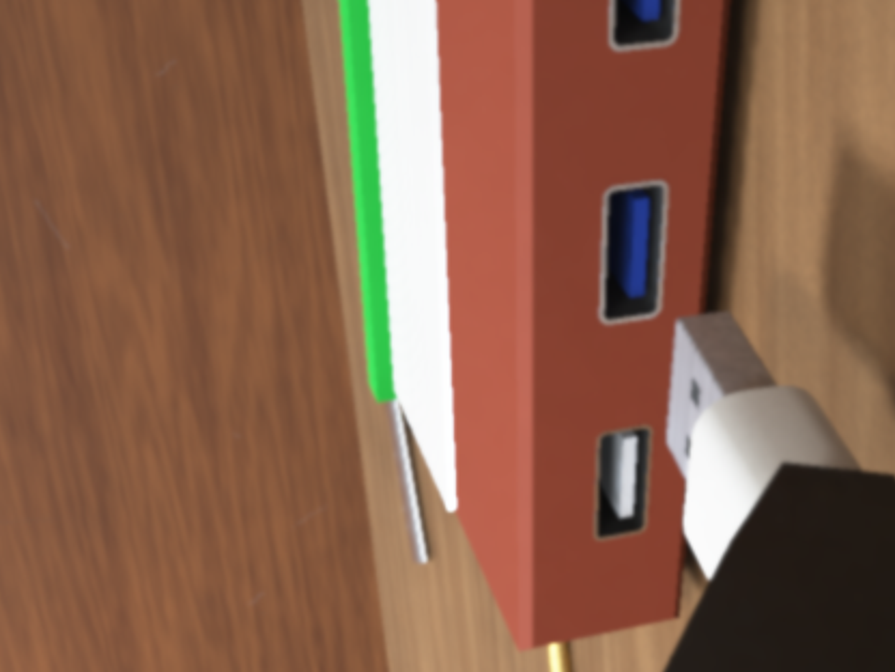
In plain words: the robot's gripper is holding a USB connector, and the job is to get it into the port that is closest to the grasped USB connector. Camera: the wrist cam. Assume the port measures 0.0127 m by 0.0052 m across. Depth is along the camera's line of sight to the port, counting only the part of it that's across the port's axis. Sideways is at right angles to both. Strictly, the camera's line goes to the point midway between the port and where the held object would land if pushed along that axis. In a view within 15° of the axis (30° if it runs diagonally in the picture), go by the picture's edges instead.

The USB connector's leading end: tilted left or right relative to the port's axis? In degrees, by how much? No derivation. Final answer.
4° right
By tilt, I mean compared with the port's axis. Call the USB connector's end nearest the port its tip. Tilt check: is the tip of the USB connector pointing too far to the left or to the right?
right
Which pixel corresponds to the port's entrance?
x=633, y=254
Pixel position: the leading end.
x=697, y=377
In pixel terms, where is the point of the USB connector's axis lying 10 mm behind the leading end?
x=739, y=450
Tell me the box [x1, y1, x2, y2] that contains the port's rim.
[603, 183, 664, 321]
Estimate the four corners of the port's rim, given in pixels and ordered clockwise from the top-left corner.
x=607, y=191, x=664, y=183, x=656, y=312, x=603, y=321
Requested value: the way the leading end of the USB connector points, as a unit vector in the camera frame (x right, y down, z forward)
[-0.25, -0.64, 0.72]
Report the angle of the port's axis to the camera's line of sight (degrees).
34
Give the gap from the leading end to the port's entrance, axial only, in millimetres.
19.5
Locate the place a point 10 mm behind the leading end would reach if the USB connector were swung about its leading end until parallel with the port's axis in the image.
x=746, y=445
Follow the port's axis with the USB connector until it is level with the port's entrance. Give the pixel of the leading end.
x=614, y=265
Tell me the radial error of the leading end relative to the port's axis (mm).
1.9
